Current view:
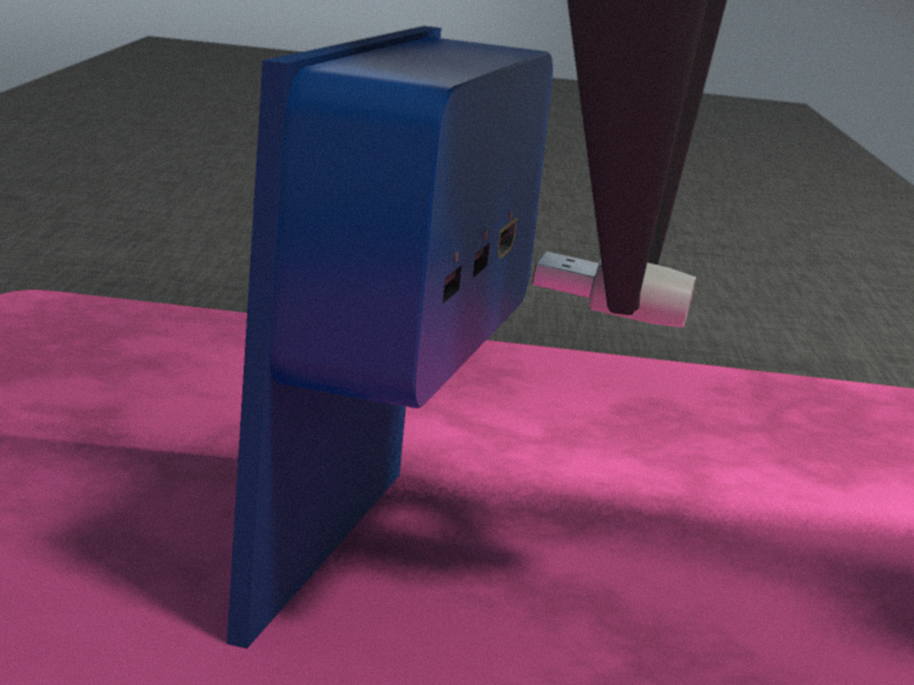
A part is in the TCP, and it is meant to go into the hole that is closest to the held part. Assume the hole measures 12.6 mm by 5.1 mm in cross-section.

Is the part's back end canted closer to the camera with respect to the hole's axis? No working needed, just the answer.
No
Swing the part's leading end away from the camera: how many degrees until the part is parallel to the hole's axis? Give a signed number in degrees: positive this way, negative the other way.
3.2
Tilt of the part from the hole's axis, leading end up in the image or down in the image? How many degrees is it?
Up, 4.0°
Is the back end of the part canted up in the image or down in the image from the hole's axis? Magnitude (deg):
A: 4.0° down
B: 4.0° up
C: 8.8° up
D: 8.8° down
A
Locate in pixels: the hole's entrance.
[481, 260]
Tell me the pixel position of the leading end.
[538, 267]
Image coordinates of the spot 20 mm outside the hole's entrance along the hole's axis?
[578, 275]
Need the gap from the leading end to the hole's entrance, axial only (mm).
11.6 mm
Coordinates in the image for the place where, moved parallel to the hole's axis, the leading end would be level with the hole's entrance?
[483, 258]
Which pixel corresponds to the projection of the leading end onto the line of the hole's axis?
[537, 268]
